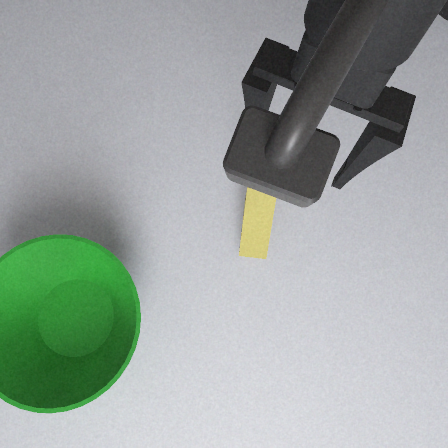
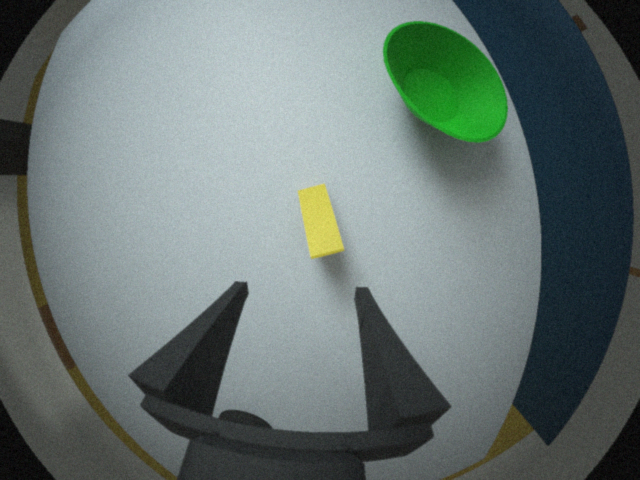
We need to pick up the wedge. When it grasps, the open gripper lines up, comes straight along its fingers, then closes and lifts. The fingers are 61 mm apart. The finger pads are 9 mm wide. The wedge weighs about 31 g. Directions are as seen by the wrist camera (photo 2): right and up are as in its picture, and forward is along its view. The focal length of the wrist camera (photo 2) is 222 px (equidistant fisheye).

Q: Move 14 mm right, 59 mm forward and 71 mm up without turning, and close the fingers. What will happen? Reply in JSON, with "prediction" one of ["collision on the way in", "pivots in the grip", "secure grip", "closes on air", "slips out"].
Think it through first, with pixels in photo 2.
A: Open fingertips: [287, 187] and [360, 190]
Their height above the table: 20 mm
Way in: clear.
Between the pads: nothing. They close 8 mm to the side of it.
Answer: {"prediction": "closes on air"}

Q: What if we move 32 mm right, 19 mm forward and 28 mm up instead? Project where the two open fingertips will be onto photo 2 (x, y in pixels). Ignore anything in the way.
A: [304, 239] and [397, 242]

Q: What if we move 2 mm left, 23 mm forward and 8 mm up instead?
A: [255, 269] and [346, 273]

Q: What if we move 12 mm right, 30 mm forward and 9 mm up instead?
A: [278, 266] and [365, 269]

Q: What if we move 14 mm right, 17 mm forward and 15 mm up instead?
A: [276, 259] and [372, 263]

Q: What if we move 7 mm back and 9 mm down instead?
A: [245, 305] and [356, 311]

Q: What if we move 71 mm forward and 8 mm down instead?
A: [273, 279] and [342, 282]

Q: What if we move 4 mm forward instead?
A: [250, 286] and [353, 290]
